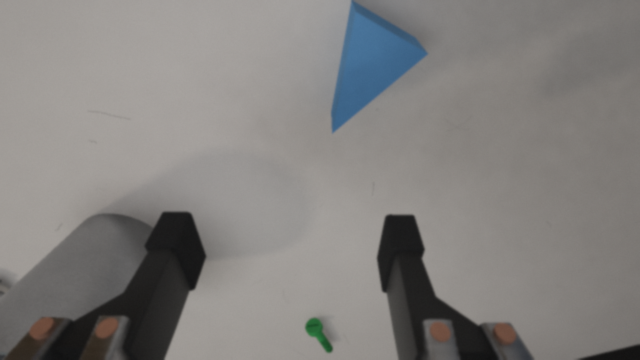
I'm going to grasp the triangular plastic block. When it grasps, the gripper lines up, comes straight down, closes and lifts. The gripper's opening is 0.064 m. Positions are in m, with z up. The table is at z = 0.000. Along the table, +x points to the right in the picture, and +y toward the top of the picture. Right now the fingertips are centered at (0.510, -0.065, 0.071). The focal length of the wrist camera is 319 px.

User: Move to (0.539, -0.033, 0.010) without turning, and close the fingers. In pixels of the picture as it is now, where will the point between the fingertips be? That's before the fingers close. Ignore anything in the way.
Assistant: (363, 81)

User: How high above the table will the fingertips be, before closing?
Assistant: 0.010 m

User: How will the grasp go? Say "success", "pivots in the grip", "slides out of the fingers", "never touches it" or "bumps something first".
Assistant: success
